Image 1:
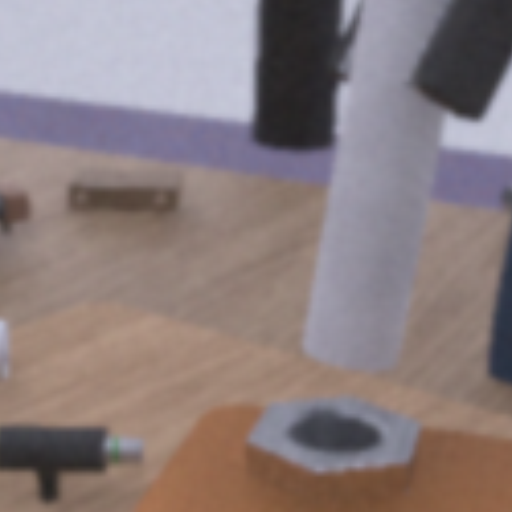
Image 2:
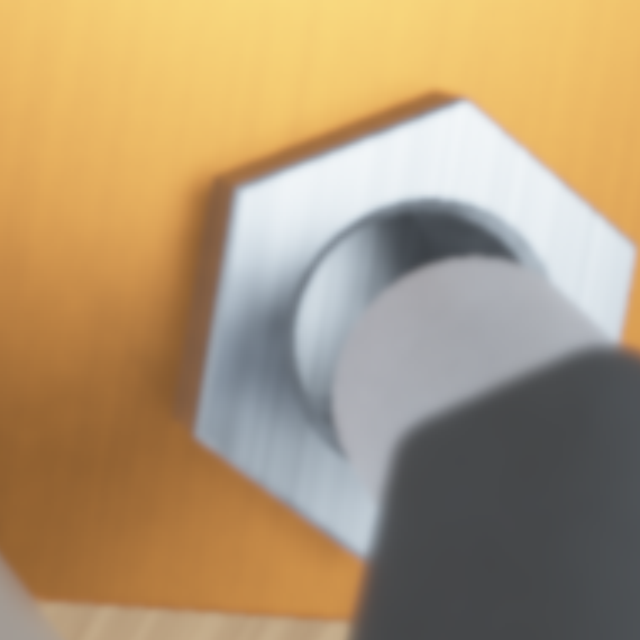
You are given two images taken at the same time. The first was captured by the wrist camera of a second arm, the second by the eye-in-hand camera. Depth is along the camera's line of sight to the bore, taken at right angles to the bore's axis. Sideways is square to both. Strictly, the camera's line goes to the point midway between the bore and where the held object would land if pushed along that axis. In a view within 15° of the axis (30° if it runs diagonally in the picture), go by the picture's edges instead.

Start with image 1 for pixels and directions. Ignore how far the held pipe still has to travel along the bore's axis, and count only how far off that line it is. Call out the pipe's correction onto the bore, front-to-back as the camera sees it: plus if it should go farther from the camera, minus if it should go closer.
-0.8 mm
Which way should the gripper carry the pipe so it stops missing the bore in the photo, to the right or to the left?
It should carry it to the left.
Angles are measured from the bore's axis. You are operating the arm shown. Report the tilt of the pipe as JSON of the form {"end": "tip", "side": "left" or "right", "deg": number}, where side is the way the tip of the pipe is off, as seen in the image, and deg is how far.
{"end": "tip", "side": "left", "deg": 7.1}
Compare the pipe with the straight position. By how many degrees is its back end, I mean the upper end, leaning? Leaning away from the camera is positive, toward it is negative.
+4.7°
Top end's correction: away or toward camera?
toward
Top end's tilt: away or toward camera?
away
